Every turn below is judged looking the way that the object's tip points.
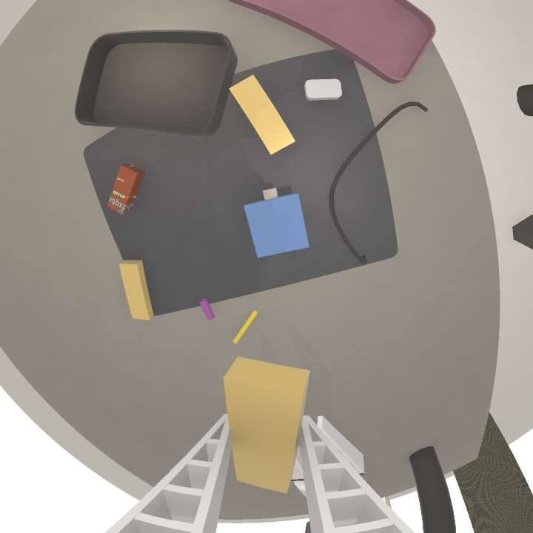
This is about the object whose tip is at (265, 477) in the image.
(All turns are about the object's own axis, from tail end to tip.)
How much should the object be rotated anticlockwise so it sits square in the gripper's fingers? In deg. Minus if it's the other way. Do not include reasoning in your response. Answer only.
16
